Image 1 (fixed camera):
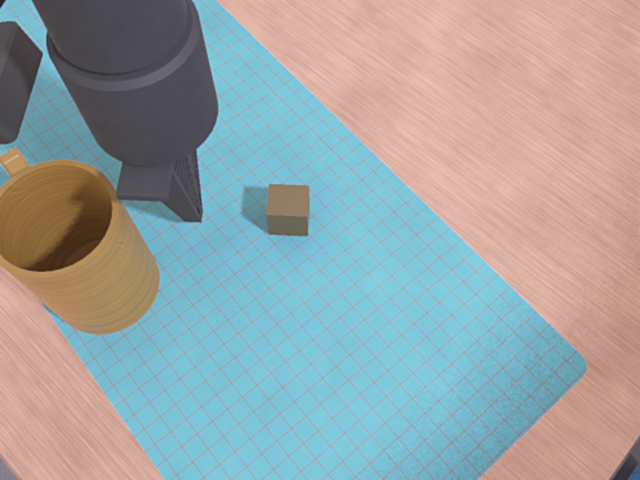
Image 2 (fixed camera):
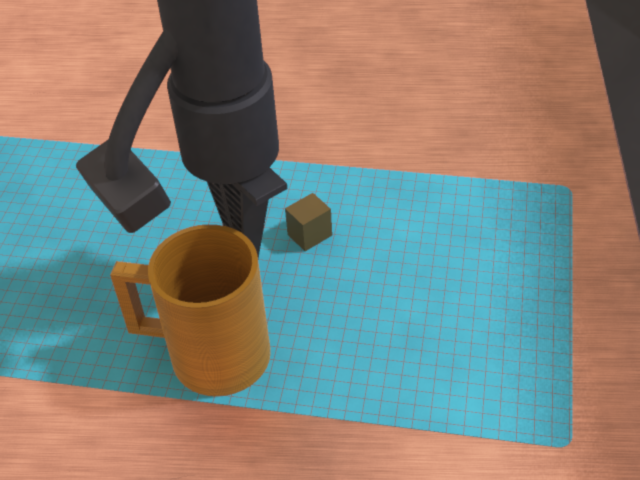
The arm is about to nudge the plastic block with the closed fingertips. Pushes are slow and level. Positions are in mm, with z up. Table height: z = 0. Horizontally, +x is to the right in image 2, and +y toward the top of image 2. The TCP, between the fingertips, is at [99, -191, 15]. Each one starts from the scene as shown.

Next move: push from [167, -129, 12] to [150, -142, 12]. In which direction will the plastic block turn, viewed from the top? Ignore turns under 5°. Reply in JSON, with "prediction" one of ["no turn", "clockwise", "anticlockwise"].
{"prediction": "no turn"}

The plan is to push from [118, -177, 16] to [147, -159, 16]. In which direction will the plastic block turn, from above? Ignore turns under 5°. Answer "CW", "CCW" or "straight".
CCW

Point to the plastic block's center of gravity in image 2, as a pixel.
[308, 222]
